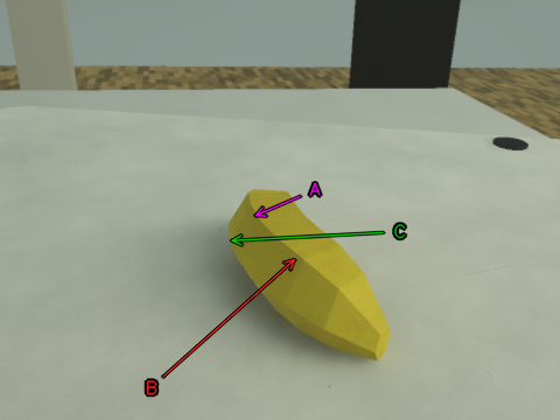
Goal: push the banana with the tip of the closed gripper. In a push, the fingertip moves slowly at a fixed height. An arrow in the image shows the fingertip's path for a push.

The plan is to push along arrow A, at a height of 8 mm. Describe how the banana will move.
It slides, and turns counterclockwise by about 10° (seen from above).

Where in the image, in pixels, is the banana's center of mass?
(289, 254)

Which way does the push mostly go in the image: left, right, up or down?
left

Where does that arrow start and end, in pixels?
From (300, 196) to (255, 215)
